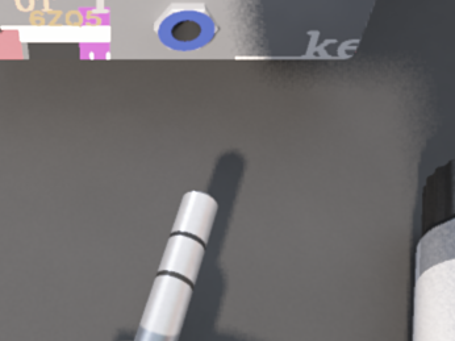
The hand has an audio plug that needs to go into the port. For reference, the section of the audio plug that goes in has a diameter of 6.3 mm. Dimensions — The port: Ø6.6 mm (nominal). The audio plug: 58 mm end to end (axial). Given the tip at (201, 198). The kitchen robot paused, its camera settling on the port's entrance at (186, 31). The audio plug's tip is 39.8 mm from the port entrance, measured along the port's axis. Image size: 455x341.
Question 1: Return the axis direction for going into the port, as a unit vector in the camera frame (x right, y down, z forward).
[0.00, -0.73, 0.68]
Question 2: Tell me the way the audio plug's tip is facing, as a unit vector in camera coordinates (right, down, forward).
[0.35, -0.70, 0.62]
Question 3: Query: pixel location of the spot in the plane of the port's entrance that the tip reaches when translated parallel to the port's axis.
(184, 41)
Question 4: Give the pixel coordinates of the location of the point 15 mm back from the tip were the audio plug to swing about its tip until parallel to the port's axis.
(210, 277)
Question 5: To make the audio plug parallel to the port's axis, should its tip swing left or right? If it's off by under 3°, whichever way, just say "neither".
Left
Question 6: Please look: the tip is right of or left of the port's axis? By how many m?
0.0005 m left
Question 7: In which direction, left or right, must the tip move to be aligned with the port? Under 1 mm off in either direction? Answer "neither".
neither
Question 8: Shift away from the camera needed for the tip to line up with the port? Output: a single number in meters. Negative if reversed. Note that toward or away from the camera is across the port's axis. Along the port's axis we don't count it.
-0.0031
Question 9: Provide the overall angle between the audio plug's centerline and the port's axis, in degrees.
20
